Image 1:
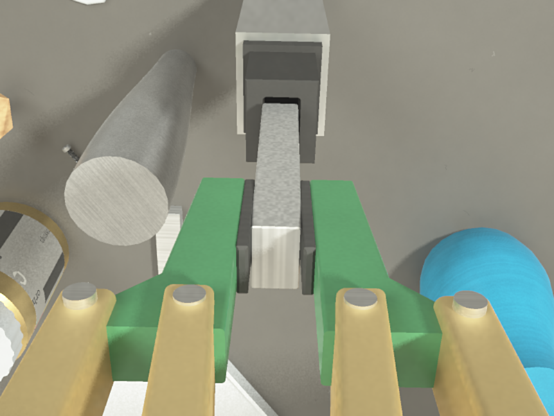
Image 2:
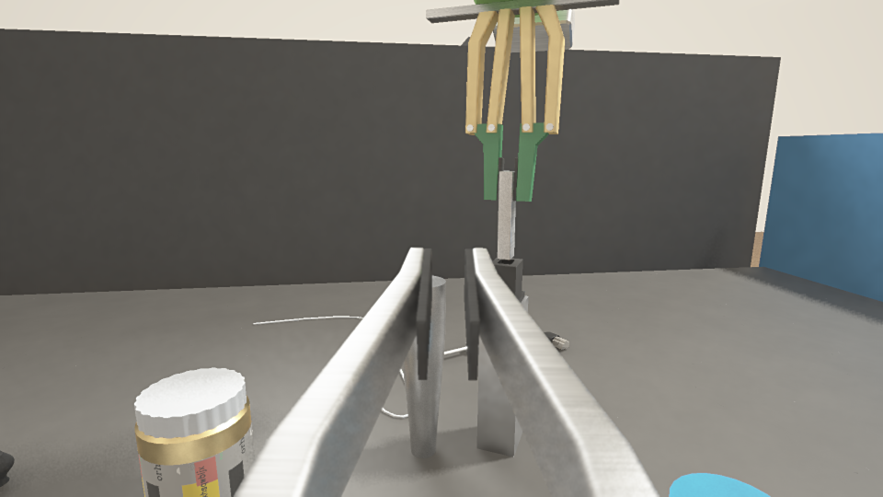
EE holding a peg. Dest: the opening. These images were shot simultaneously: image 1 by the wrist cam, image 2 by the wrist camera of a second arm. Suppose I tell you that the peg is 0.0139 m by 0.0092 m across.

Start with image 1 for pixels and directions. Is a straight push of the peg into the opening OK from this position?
Yes. It's lined up and straight, so slide it straight in.
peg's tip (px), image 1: [279, 128]
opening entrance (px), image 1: [281, 123]
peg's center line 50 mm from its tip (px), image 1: [276, 230]
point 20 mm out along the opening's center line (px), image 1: [280, 156]
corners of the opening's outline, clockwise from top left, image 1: [262, 96], [301, 97], [299, 149], [262, 148]
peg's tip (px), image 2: [505, 257]
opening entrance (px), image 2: [506, 261]
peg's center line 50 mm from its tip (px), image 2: [507, 186]
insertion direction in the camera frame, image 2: [0.00, 0.98, 0.21]
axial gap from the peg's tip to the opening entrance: 3 mm
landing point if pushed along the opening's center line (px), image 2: [505, 261]
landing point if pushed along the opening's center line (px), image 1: [279, 123]
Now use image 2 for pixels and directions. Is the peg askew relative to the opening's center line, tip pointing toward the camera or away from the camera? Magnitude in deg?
0°
